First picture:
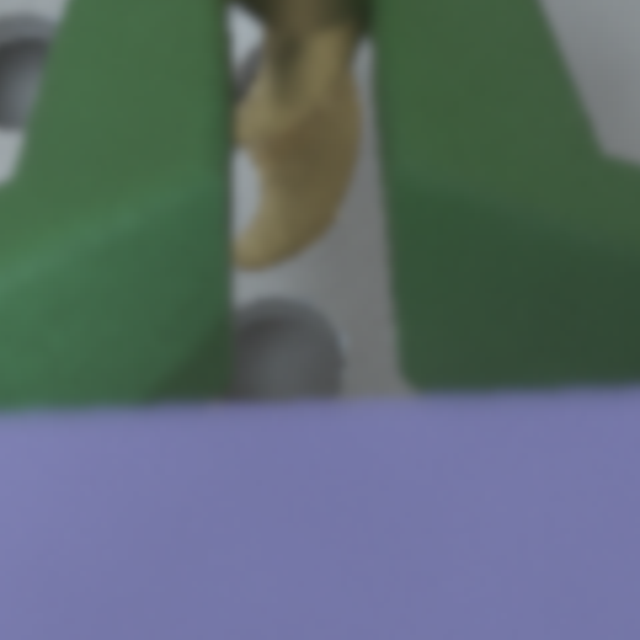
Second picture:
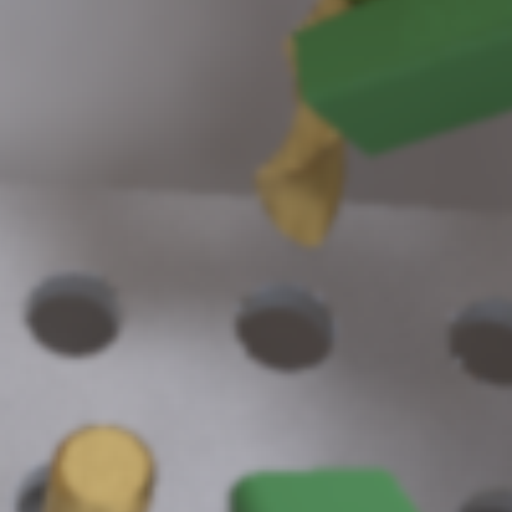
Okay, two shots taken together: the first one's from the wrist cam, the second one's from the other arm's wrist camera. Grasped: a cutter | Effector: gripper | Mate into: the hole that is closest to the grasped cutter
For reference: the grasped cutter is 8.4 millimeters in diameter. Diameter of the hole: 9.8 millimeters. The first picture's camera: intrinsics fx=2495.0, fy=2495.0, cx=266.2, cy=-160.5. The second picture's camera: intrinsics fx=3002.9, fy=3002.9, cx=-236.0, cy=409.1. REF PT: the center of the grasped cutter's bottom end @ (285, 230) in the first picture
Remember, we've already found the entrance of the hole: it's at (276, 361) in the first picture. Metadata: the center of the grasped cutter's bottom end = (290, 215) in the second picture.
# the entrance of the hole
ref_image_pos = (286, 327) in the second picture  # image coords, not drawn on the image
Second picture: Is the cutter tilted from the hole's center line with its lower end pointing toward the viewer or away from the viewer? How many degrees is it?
2.3 degrees toward

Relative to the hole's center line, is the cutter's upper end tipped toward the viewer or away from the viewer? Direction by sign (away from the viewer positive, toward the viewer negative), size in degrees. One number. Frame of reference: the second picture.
+2.3
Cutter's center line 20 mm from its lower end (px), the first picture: (292, 107)
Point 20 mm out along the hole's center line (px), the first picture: (268, 265)
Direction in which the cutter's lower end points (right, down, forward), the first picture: [-0.01, 0.49, 0.87]
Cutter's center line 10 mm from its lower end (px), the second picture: (305, 155)
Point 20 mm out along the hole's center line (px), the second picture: (315, 225)
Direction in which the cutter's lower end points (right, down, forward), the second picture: [0.01, 0.49, 0.87]
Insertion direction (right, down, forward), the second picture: [0.01, 0.46, 0.89]
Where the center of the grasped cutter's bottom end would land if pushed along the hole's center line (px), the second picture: (262, 317)
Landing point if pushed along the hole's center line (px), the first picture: (292, 330)

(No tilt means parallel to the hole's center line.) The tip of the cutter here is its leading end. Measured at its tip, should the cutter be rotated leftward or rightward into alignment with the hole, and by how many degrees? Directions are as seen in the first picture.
Rightward, 2.4°

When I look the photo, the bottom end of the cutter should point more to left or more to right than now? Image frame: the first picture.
right
